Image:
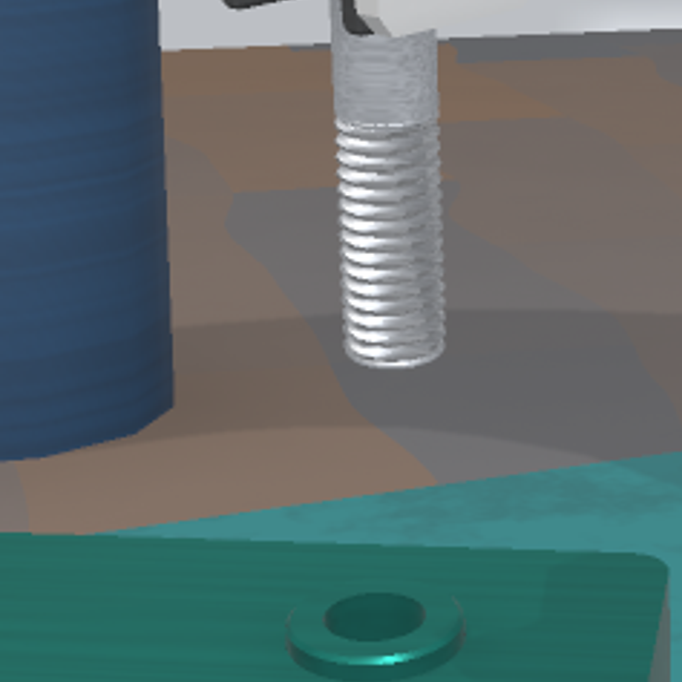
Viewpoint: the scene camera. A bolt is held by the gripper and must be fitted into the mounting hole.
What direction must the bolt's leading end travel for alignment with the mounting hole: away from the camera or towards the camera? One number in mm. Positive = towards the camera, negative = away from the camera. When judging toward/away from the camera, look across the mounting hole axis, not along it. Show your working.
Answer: Tip at [394, 350], mounting hole at [374, 616]
Gap along the axis ≈ 22.9 mm
Pushed straight in, it lands at [410, 614]
Its miss has a component of 0.4 px away from the camera
Scale that way ≈ 5.87 px/mm
Offset = 0.4 / 5.87 = 0.1 mm
=> 0.1

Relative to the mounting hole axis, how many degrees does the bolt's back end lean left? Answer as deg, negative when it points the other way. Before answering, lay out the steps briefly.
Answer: Tip at [394, 350]
20 mm back along its center line: [386, 104]
If it were straight, that would be at [380, 102]
The difference has a component of 5.3 px right
At about 13.45 px/mm, that's 5.3 / 13.45 = 0.4 mm
Its back end leans asin(0.4 / 20) = 1° that way, so its tip points left
=> -1

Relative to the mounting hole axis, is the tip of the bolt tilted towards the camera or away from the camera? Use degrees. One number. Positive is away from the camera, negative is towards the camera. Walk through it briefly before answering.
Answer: Tip at [394, 350]
20 mm back along its center line: [386, 104]
If it were straight, that would be at [380, 102]
The difference has a component of 2.1 px towards the camera
At about 4.02 px/mm, that's 2.1 / 4.02 = 0.5 mm
Its back end leans asin(0.5 / 20) = 1° that way, so its tip points away from the camera
=> 1

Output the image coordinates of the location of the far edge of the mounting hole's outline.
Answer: [373, 592]

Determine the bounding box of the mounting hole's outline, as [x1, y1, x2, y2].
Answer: [322, 592, 426, 641]

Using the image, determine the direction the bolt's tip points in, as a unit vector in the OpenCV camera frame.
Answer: [0.03, 0.92, 0.39]

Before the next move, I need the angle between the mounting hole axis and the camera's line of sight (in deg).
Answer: 62
